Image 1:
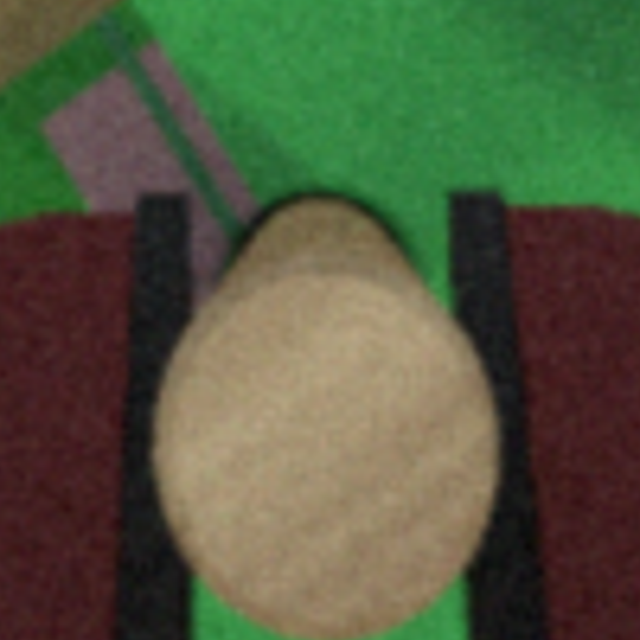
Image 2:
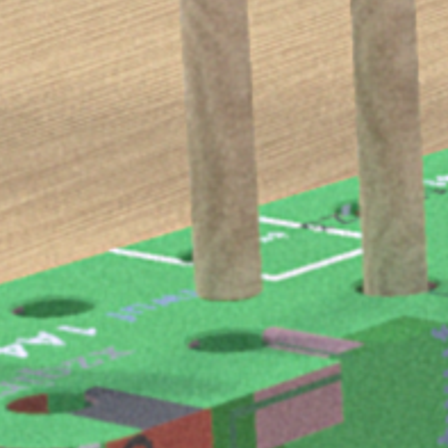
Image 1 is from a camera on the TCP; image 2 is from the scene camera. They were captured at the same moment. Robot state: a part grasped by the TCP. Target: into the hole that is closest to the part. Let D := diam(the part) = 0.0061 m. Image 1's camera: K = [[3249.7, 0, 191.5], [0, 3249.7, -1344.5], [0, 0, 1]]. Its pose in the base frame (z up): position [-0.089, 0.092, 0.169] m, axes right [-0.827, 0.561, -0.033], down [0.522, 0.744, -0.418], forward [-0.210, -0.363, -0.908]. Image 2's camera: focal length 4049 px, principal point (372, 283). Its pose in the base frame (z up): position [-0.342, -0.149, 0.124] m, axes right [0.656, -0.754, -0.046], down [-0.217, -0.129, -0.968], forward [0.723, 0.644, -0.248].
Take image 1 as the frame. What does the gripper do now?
It's lined up and straight, so guide it straight in.
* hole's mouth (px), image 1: (320, 303)
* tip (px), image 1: (321, 289)
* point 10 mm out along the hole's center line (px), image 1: (321, 315)
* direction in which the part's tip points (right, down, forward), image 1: [0.04, 0.42, 0.91]
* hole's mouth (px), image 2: (231, 340)
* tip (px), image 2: (229, 294)
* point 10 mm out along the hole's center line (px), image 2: (224, 232)
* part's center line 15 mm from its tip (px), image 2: (220, 131)
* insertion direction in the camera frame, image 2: [0.05, 0.97, 0.25]
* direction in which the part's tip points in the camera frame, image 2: [0.04, 0.97, 0.25]
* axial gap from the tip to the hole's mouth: 4.4 mm
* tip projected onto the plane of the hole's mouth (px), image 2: (232, 341)
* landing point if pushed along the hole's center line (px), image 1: (321, 285)
